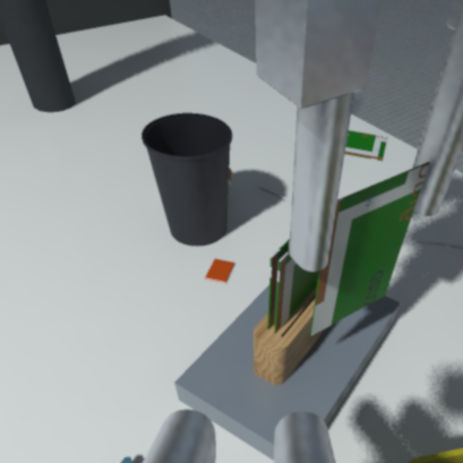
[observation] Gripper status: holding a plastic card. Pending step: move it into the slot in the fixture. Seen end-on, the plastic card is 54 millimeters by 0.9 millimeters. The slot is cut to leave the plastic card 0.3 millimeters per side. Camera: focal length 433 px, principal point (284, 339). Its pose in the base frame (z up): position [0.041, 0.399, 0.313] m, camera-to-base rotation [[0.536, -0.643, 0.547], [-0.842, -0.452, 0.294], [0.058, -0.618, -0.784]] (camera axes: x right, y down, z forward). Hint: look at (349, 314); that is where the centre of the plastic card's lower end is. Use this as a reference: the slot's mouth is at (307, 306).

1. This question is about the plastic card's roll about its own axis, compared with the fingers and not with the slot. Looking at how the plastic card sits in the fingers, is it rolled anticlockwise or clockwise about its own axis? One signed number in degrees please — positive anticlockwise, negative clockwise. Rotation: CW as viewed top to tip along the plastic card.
0
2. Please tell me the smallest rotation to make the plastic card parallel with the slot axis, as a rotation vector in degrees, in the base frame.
[0, 3, 0]
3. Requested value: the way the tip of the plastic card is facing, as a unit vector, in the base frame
[0.05, 0.01, -1.00]
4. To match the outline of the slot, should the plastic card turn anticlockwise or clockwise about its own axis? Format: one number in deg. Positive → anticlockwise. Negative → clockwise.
23
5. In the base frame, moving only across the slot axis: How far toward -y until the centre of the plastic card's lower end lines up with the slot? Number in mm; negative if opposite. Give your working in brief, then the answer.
Move to the right ≈ -24.4 mm, along [0.35, -0.94, 0.00]
Move further from the camera ≈ 2.4 mm, along [0.94, 0.35, 0.00]
y: -24.4 × -0.94 + 2.4 × 0.35 = 23.8 mm
Final answer: -23.8
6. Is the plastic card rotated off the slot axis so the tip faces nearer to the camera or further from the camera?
Further
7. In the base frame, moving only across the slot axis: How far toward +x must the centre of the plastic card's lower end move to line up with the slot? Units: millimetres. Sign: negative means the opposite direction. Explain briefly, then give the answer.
Move to the right ≈ -24.4 mm, along [0.35, -0.94, 0.00]
Move further from the camera ≈ 2.4 mm, along [0.94, 0.35, 0.00]
x: -24.4 × 0.35 + 2.4 × 0.94 = -6.3 mm
Final answer: -6.3
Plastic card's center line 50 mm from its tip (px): (365, 248)
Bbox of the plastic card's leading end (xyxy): [312, 295, 383, 335]
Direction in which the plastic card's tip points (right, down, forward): [-0.03, 0.58, 0.81]
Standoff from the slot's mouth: 2.5 mm
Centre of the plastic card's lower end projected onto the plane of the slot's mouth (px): (348, 317)
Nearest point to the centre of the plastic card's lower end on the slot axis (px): (307, 303)
